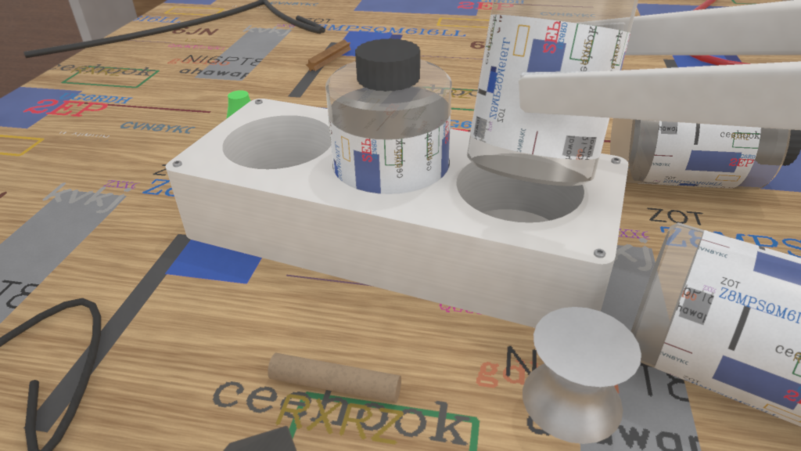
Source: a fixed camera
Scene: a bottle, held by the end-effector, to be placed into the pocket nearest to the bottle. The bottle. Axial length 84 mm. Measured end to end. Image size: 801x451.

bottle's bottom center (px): (528, 169)
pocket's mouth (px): (519, 184)
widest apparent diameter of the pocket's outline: 128 px
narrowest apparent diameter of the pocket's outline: 68 px
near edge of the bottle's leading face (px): (529, 181)
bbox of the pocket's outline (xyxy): [456, 153, 584, 222]
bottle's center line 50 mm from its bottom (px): (554, 44)
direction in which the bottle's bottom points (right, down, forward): [-0.13, 0.94, 0.32]
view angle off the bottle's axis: 79 degrees
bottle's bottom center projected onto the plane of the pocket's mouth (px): (526, 186)
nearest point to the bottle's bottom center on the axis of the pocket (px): (521, 167)
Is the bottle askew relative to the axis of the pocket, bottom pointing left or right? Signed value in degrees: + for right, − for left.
-4
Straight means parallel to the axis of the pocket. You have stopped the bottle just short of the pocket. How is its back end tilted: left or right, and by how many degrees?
Right, 4°
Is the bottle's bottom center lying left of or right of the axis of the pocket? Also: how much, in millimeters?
right, 3 mm
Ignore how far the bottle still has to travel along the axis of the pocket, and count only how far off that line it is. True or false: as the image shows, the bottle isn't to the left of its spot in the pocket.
True
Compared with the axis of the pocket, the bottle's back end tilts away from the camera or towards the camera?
away
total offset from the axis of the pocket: 3 mm
